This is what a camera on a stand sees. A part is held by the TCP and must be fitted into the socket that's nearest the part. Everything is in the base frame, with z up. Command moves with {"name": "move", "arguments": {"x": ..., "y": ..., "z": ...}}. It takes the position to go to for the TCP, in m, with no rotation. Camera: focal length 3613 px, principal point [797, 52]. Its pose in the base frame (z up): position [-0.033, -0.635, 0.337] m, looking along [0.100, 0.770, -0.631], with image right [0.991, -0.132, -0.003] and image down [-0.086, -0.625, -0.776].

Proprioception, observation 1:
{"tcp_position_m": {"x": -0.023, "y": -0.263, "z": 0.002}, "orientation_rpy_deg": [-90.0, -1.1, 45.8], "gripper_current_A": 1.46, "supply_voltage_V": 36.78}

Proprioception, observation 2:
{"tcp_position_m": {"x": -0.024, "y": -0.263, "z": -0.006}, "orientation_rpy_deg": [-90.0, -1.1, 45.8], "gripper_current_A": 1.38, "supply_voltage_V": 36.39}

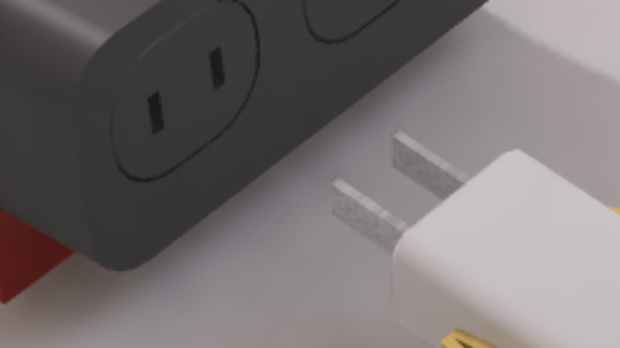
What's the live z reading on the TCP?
-0.006
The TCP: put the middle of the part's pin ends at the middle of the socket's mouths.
{"name": "move", "arguments": {"x": -0.049, "y": -0.243, "z": -0.005}}
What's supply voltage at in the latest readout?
36.39 V
